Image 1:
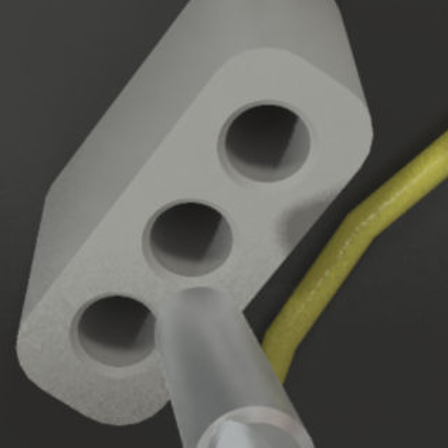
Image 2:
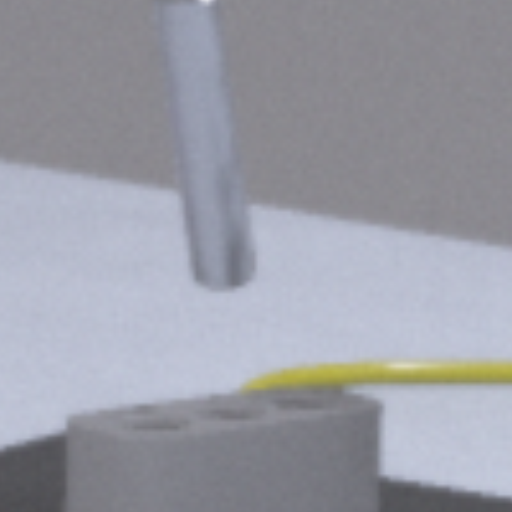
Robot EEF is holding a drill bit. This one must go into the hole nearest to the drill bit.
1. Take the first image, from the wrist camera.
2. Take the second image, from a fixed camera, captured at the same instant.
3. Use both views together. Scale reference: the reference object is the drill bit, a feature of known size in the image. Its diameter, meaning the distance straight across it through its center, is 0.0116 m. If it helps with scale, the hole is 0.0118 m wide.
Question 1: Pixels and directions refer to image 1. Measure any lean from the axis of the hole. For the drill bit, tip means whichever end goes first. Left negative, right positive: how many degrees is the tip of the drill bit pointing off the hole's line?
-5°
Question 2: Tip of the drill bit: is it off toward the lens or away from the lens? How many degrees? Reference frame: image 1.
Away from the lens, 17°
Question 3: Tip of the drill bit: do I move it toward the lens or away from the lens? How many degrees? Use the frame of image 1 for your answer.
Toward the lens, 17°
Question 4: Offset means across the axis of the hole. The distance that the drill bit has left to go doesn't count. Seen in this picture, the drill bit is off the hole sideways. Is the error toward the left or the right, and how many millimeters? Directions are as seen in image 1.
Toward the right, 1.0 mm
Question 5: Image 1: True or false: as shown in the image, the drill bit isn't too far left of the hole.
True
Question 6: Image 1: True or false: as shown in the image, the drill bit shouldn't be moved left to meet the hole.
False
